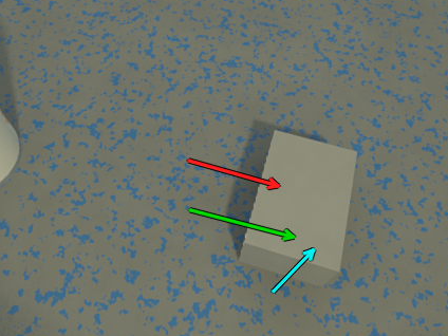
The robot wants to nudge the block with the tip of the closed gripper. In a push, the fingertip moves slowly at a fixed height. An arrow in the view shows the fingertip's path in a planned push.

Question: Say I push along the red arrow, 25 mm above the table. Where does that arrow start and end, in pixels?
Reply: From (189, 160) to (277, 185)

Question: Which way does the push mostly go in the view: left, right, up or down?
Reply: right

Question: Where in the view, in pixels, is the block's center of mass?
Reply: (297, 206)

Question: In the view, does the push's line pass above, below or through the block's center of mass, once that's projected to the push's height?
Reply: Above it

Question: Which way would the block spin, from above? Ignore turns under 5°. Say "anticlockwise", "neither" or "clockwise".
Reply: clockwise
